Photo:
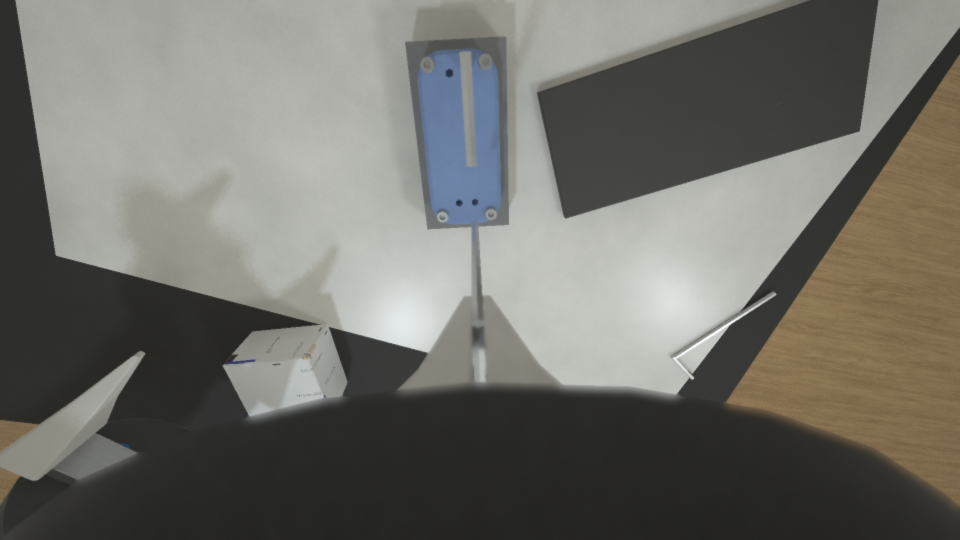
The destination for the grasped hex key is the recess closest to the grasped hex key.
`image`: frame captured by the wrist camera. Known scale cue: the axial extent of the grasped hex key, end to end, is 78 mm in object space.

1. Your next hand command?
It's lined up and straight, so slide it straight in.
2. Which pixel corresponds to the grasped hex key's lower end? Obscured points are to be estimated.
(474, 223)
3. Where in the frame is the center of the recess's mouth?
(475, 202)
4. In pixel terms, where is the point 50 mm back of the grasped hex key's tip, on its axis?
(476, 278)
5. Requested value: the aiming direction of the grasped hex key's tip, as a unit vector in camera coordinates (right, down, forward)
[-0.02, -0.44, 0.90]
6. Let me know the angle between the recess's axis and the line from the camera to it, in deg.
15.6 degrees
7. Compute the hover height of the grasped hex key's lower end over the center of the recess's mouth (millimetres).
32.8 mm
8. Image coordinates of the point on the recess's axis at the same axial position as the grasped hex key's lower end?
(475, 223)
